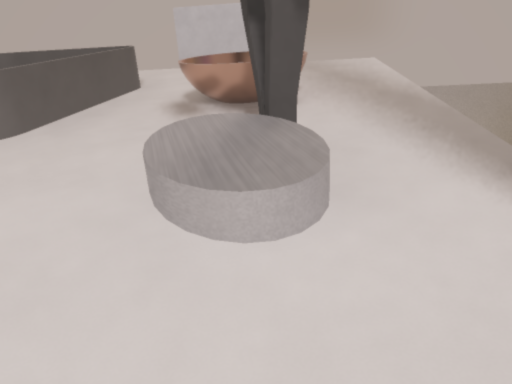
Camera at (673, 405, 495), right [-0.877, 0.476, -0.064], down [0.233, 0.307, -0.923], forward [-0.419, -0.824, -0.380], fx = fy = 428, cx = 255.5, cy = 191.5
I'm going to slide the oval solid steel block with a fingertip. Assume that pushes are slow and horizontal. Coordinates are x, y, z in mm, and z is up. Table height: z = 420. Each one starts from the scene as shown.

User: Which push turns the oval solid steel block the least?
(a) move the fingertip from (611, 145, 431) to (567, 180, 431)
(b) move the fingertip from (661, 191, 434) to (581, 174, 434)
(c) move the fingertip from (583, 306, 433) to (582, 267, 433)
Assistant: (c)

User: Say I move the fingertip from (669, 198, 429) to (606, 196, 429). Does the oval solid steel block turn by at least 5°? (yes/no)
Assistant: yes

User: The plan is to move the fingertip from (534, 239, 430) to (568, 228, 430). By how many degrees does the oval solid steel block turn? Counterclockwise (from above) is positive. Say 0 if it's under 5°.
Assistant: 0

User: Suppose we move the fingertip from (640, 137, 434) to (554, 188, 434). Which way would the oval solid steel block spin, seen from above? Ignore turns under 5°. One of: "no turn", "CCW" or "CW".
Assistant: CW

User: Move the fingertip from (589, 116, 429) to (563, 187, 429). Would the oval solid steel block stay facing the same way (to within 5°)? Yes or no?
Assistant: No
